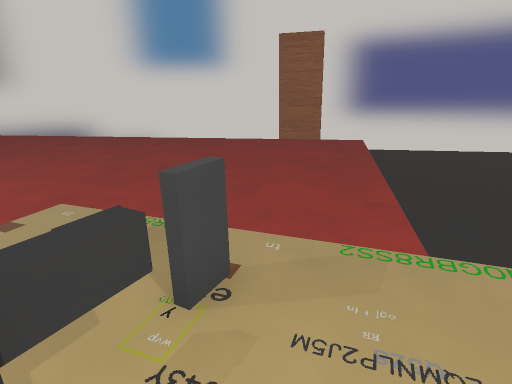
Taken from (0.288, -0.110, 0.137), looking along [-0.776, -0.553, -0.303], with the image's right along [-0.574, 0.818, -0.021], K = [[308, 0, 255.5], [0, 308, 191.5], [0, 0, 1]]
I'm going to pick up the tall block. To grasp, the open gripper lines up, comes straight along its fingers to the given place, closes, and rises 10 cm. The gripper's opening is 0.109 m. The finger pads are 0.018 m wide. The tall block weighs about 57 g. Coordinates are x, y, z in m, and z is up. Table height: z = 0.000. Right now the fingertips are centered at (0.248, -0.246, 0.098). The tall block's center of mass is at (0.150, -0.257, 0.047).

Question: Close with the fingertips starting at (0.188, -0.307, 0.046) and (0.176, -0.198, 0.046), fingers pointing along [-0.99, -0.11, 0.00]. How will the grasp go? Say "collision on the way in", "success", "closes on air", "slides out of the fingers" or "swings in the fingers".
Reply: closes on air
